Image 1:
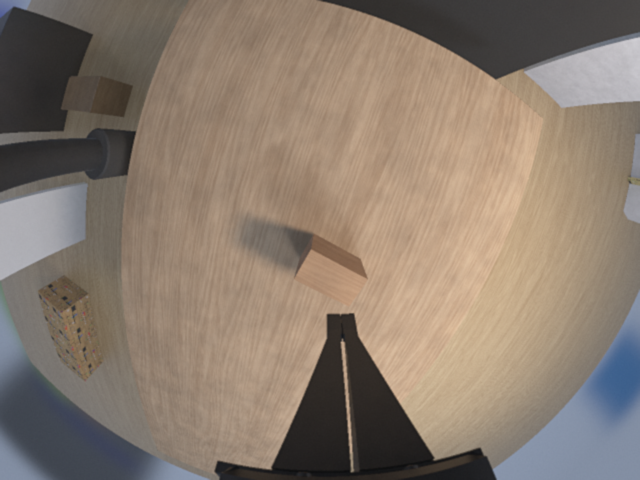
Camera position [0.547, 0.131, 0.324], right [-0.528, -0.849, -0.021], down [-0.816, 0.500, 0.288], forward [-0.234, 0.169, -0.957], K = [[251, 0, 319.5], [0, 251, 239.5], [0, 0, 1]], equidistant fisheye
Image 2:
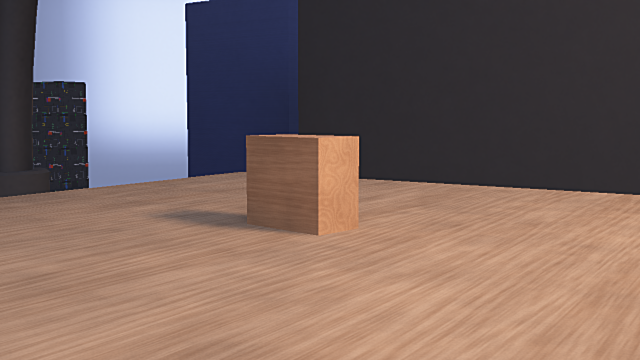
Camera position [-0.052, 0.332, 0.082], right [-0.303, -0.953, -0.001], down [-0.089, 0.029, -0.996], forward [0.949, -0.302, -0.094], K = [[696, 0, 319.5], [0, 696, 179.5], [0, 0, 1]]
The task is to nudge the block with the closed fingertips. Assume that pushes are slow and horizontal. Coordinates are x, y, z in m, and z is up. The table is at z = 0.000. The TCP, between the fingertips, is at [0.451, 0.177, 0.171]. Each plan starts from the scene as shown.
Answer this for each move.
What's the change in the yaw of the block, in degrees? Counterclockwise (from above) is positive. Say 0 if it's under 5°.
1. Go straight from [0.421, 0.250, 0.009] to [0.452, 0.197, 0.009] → -28
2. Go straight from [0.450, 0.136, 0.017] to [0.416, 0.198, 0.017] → -43
